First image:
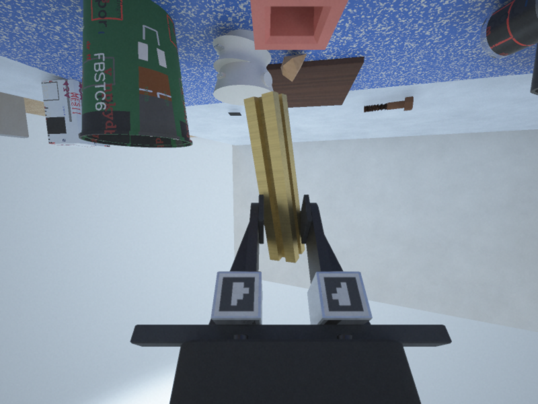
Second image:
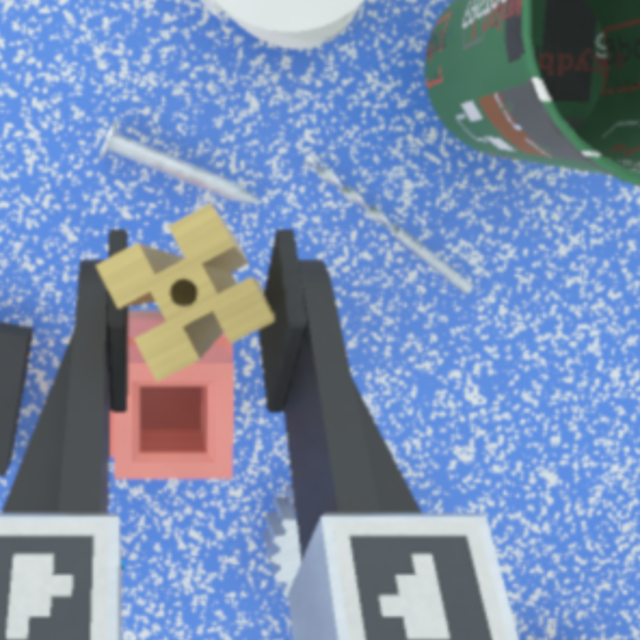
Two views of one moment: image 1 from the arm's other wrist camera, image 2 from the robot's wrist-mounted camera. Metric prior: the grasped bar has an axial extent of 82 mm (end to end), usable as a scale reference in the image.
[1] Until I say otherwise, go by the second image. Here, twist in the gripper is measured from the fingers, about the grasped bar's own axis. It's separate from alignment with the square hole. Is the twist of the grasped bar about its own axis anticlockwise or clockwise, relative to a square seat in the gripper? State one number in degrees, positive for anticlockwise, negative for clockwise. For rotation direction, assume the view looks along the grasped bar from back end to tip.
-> 28
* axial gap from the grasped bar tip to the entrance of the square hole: 11.2 mm
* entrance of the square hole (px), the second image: (174, 421)
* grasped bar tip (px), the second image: (222, 288)
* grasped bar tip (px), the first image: (265, 97)
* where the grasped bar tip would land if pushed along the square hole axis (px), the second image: (217, 281)
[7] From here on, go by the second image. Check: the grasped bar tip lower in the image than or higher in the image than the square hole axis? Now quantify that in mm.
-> higher, 31.8 mm
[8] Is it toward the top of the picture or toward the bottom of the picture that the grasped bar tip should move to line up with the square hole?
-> down
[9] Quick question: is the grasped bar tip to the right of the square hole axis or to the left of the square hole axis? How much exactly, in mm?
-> right, 9.5 mm
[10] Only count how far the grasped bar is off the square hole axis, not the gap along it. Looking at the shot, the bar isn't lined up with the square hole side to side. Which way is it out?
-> Right
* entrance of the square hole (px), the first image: (294, 27)
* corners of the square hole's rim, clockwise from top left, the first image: (270, 10), (324, 10), (313, 41), (269, 41)
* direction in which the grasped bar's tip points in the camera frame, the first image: [-0.15, -0.96, -0.25]
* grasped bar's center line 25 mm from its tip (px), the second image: (214, 289)
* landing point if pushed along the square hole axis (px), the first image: (265, 71)
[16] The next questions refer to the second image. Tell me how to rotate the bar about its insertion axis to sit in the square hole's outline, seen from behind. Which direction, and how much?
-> Clockwise, 29 degrees
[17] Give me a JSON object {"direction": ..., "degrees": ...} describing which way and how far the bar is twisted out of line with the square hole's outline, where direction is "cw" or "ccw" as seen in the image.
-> {"direction": "ccw", "degrees": 29}
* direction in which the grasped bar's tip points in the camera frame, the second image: [0.15, 0.02, 0.99]
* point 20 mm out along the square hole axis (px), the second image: (178, 449)
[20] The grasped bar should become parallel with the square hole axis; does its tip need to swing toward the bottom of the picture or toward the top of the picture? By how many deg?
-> up, 7°
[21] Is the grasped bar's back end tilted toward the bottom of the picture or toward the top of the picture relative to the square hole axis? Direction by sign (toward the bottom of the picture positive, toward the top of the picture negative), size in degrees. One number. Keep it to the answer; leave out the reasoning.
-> -7
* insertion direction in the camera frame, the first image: [0.00, -0.99, -0.13]
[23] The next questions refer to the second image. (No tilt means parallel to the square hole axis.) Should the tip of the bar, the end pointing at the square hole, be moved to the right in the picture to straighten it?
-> No
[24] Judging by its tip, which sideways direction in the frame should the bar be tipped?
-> Left
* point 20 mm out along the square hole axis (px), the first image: (293, 93)
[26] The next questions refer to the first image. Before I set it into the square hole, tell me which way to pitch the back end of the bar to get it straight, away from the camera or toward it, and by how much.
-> Toward the camera by 7°
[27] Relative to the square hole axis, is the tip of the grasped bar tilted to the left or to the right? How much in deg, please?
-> left, 8°
